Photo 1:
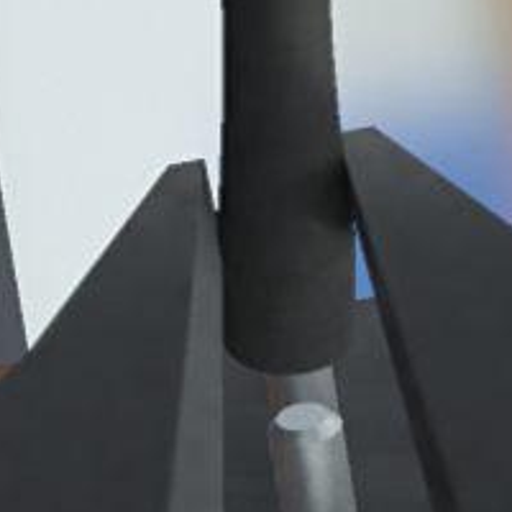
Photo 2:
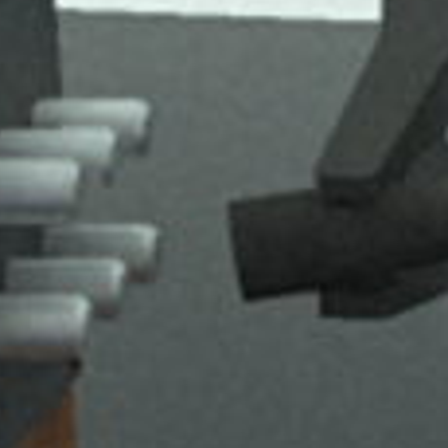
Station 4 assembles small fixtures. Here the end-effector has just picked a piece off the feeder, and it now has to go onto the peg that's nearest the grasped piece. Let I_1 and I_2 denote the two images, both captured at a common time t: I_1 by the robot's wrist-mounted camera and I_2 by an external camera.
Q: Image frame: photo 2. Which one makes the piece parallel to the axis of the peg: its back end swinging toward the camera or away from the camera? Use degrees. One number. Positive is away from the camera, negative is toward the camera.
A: -9
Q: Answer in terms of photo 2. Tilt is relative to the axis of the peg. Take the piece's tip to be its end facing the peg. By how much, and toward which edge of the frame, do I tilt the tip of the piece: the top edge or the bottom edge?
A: 9° toward the top edge
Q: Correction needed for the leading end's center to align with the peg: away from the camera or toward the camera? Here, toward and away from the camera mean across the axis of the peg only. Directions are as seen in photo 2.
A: toward
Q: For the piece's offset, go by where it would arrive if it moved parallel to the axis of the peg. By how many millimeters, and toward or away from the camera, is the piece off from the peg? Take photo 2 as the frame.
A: 1.7 mm away from the camera.
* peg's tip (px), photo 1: (302, 416)
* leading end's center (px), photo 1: (288, 334)
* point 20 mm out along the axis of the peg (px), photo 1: (278, 277)
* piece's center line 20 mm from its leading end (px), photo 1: (283, 198)
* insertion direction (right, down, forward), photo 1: [0.17, 0.93, 0.33]
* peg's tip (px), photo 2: (157, 255)
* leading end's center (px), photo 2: (235, 252)
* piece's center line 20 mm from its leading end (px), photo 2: (356, 233)
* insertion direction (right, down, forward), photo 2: [-0.94, 0.02, 0.34]
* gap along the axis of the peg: 12.8 mm
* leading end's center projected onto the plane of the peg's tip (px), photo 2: (160, 251)
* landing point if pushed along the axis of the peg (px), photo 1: (303, 423)
